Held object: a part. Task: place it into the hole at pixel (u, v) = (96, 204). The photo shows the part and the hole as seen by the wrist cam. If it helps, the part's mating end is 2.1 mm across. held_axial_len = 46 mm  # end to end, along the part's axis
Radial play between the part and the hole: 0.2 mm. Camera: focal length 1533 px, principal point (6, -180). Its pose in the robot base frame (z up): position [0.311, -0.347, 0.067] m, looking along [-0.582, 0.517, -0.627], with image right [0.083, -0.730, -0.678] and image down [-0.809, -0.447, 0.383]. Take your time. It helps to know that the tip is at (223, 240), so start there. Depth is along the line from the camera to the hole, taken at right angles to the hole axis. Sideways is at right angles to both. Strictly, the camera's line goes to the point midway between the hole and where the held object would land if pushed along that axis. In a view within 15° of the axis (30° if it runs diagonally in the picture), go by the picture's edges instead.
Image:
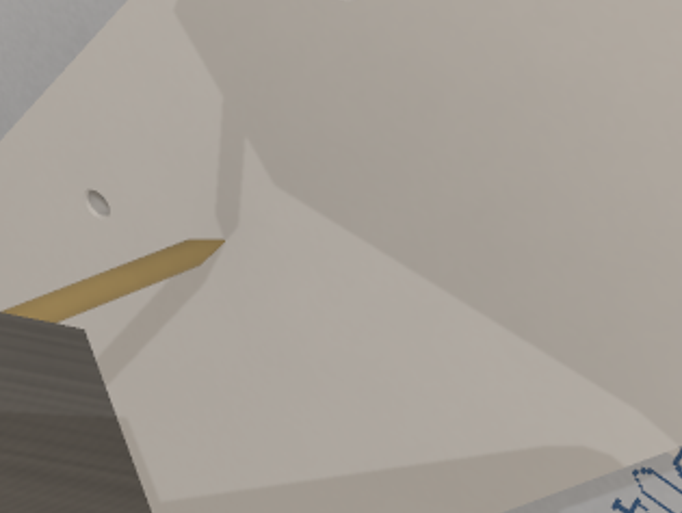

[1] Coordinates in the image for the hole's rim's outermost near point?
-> (102, 199)
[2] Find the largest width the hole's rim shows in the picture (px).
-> 30 px
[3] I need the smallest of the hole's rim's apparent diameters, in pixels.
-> 16 px
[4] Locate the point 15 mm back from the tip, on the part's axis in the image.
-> (76, 298)
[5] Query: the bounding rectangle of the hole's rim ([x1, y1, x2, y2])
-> [85, 191, 107, 217]
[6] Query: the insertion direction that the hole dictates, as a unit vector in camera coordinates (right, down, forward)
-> [0.68, -0.38, 0.63]
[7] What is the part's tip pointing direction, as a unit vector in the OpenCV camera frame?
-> [0.79, -0.11, 0.60]
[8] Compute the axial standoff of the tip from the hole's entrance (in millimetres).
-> 0.2 mm
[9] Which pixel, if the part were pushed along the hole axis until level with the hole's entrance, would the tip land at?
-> (224, 239)
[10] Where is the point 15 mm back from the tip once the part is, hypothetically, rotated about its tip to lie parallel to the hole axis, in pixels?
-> (100, 356)
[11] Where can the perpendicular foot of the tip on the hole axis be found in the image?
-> (95, 205)
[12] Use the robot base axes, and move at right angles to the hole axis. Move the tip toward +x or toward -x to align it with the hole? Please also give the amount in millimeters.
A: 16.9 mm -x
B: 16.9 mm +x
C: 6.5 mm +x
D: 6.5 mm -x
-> D
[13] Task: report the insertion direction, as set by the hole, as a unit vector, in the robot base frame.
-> [0.00, 0.00, -1.00]
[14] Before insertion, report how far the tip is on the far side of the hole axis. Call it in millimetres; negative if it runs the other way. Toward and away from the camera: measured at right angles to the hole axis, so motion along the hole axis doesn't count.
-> -10.7
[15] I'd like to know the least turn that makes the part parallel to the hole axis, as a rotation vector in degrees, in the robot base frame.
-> [13, -11, 0]
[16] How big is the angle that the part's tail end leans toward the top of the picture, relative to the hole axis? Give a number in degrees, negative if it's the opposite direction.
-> 16
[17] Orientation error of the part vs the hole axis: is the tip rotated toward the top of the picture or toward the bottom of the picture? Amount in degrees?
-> Down, 16°
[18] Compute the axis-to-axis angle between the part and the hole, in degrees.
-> 17°
